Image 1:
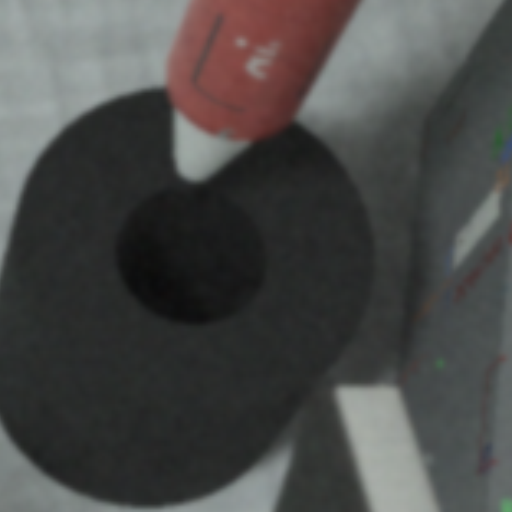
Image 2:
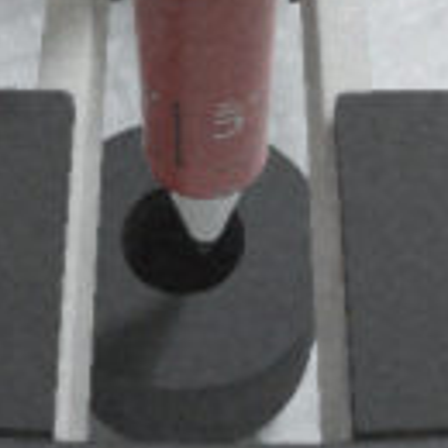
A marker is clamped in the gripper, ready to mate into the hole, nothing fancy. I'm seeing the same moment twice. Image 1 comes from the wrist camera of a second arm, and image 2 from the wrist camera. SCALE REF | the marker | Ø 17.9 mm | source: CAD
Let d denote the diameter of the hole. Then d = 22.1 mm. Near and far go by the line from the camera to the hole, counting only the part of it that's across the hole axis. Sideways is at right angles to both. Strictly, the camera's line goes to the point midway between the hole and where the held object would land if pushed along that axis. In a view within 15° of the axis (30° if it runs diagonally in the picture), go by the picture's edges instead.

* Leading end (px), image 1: (183, 187)
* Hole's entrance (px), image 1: (191, 255)
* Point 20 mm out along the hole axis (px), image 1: (220, 193)
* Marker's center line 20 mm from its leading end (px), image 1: (212, 126)
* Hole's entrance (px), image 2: (182, 238)
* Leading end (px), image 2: (205, 249)
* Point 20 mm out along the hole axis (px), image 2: (181, 189)
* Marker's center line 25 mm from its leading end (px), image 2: (205, 178)
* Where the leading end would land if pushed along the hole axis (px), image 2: (205, 268)
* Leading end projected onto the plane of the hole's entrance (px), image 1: (172, 213)

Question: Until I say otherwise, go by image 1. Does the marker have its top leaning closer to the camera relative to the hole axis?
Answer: Yes

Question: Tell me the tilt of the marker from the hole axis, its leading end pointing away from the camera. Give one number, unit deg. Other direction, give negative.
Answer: 3.0

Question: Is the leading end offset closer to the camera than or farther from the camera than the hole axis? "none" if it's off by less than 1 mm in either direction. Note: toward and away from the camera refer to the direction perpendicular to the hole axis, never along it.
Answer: Farther

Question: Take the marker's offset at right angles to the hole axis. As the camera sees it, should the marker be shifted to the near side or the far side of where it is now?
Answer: the near side

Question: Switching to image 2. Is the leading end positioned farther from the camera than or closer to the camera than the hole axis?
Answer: Closer

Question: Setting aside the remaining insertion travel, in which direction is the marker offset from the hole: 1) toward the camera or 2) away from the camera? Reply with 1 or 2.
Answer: 1
